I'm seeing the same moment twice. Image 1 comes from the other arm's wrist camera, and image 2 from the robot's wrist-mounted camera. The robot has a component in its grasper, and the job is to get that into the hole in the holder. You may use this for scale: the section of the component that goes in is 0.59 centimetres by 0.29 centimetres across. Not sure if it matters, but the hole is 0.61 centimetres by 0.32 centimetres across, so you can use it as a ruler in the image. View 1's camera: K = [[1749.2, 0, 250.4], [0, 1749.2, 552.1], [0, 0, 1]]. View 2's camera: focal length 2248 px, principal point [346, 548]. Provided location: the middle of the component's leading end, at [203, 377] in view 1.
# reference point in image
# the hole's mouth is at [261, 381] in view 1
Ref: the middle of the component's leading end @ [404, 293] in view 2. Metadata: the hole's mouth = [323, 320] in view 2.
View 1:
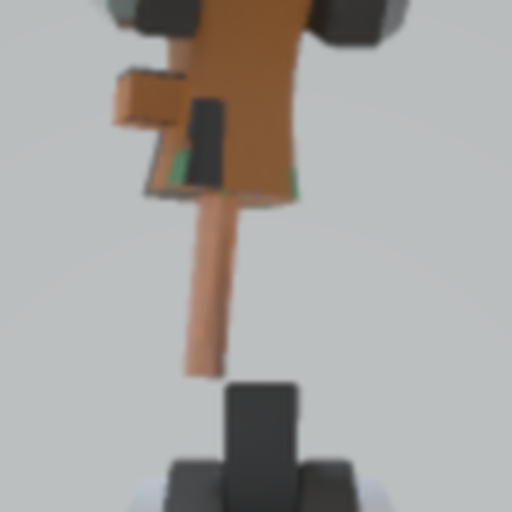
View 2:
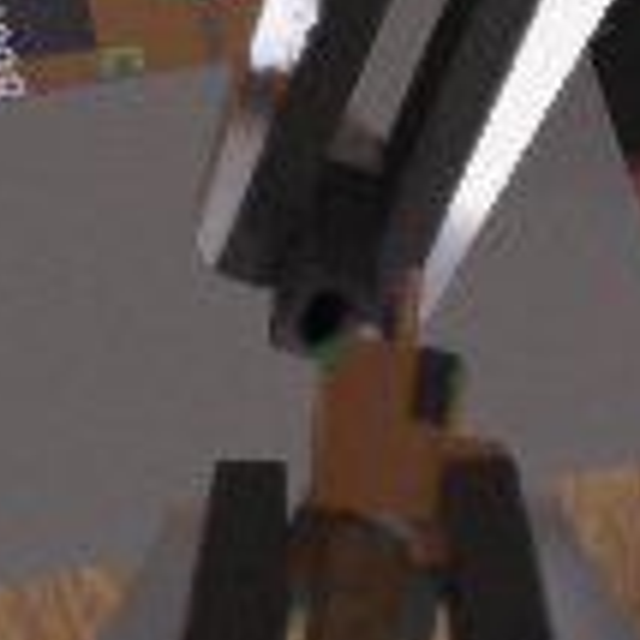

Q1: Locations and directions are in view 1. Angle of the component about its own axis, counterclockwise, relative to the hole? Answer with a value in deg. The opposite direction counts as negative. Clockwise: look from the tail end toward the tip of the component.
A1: 17
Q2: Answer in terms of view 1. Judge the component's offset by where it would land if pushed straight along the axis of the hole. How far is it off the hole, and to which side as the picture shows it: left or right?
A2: 5.2 mm to the left
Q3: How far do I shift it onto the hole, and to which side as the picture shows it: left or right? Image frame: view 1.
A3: 5.2 mm to the right
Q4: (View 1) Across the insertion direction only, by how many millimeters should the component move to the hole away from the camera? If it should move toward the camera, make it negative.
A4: +5.4 mm
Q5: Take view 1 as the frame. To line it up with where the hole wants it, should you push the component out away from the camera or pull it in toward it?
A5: Push out
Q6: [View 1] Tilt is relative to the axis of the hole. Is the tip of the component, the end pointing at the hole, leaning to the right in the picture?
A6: No
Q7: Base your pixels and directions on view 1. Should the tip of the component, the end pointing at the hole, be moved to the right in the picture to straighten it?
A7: Yes
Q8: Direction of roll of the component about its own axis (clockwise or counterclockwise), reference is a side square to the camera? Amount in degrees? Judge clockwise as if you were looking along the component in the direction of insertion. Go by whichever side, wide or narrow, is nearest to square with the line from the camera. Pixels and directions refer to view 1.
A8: Unclear from this view: somewhere between 14 degrees clockwise and 19 degrees counterclockwise. I'd look again from closer, or from another side.
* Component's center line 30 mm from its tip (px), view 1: [234, 29]
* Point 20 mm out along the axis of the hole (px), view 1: [262, 157]
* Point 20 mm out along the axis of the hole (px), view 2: [316, 479]
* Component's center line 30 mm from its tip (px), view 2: [369, 534]
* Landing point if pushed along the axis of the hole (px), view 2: [404, 291]
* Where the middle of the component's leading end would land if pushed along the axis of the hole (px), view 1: [203, 381]
